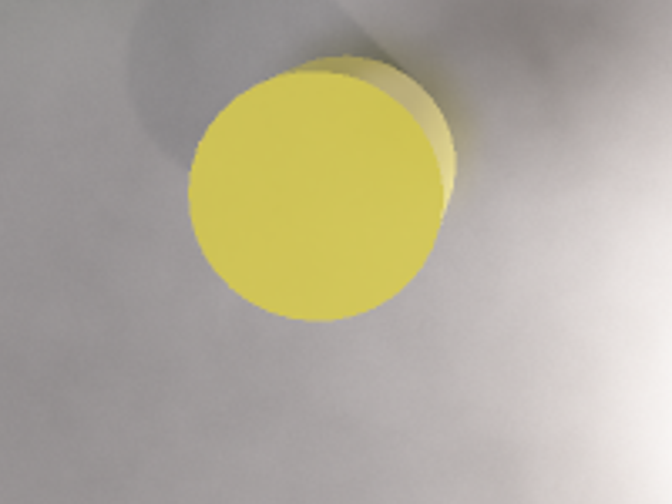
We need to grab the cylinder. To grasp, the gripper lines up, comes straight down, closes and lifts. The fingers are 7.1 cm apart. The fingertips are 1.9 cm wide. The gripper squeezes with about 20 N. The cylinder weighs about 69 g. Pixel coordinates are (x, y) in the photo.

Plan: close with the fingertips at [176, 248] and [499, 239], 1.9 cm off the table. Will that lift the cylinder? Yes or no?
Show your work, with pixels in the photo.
Way in: clear.
The fingers overlap it by 1.8 cm from their tips.
Width at the pads: 4.9 cm
Once gripped, the pads press on it about 10° from head-on.
Weight: about 69 g
Center of mass: [332, 179], 1.5 cm horizontally from the middle of where it's gripped
The pads can hold that.
Answer: Yes
